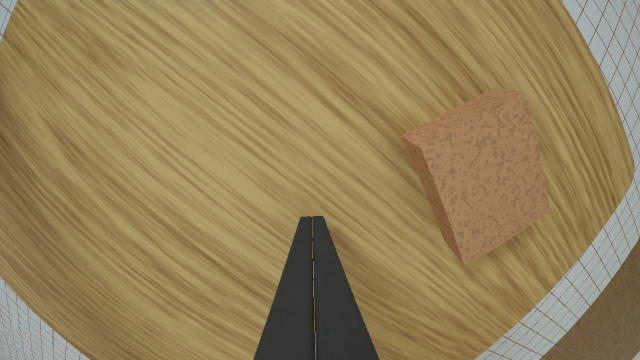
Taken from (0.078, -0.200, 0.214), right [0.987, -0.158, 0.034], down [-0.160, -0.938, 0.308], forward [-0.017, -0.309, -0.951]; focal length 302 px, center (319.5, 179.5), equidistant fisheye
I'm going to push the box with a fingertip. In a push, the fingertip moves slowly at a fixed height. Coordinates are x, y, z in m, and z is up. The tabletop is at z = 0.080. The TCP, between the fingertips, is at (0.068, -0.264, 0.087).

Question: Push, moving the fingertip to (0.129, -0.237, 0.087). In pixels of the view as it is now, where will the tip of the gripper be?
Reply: (433, 152)

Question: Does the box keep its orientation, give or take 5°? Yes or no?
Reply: No
